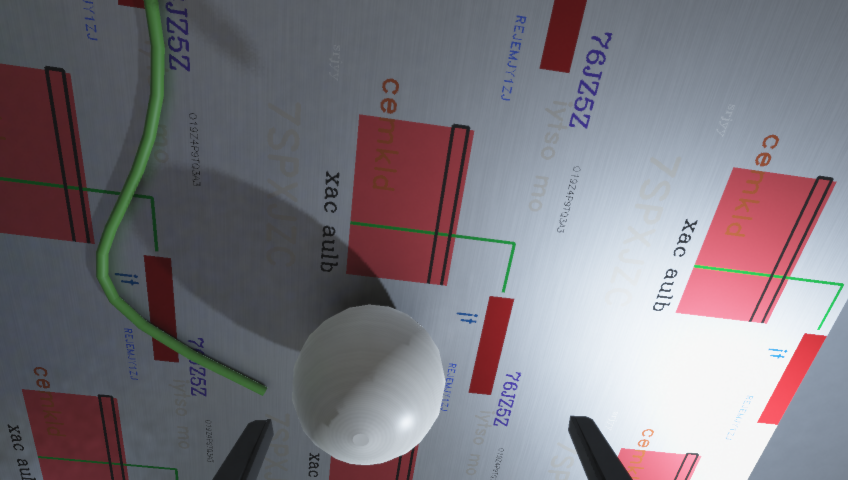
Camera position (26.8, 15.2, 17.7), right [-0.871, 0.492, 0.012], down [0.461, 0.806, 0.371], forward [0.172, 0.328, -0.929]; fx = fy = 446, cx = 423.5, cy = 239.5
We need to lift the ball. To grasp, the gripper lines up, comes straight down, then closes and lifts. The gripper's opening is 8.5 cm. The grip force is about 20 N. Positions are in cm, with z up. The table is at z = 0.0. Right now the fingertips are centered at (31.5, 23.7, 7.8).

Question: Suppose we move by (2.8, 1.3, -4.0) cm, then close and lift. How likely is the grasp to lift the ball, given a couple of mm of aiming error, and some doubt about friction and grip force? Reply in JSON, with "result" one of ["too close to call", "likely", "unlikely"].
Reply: {"result": "likely"}
